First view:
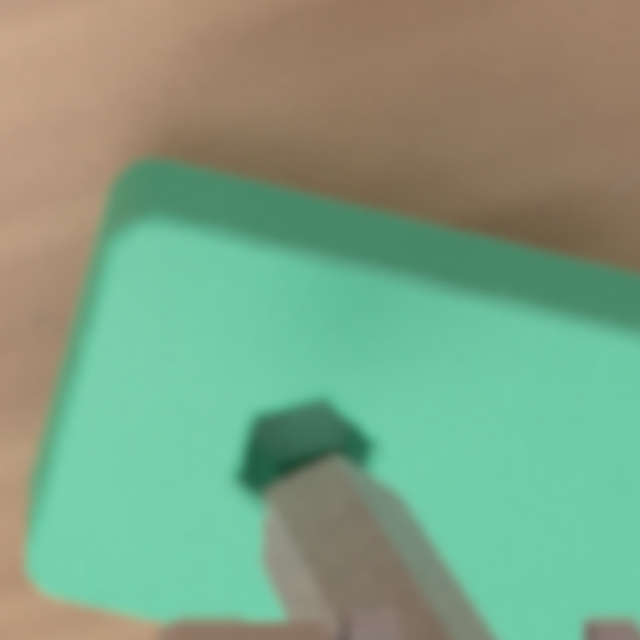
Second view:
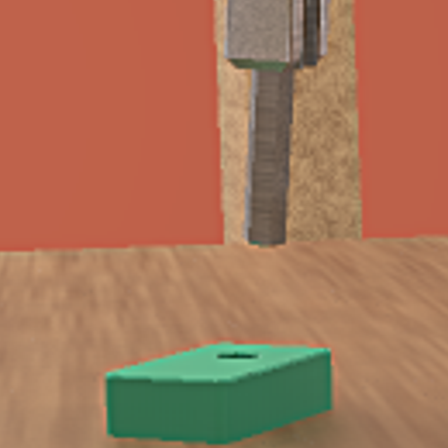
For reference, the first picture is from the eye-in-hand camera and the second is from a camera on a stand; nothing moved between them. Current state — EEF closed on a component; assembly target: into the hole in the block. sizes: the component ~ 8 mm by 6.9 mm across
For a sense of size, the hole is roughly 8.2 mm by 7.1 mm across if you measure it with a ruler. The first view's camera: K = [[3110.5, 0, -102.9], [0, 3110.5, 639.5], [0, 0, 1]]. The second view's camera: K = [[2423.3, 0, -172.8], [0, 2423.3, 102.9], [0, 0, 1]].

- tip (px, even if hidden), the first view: (328, 525)
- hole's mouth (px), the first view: (305, 464)
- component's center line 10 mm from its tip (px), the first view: (363, 587)
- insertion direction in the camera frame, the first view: [0.06, -0.45, 0.89]
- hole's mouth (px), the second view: (239, 355)
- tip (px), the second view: (264, 242)
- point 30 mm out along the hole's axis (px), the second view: (232, 192)
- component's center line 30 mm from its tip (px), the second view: (272, 80)
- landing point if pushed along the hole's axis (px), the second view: (268, 355)
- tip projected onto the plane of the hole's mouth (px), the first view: (306, 377)
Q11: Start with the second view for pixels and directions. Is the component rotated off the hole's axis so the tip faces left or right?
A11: left
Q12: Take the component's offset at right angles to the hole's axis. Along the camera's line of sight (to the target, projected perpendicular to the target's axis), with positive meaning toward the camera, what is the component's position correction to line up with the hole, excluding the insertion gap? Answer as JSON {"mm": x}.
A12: {"mm": -1.1}
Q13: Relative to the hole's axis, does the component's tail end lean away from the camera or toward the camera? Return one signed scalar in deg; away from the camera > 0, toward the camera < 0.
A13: -8
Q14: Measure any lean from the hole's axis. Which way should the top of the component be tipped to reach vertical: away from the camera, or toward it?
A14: away
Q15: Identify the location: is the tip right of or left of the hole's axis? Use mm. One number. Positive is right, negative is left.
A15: 5.3
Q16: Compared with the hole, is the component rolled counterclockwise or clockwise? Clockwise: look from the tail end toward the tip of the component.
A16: counterclockwise
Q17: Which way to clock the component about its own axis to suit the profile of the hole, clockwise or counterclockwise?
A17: clockwise
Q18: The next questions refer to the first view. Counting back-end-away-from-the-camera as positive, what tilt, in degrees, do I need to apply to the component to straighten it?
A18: 6 degrees
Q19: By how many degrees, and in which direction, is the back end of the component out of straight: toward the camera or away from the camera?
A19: 6°, toward the camera
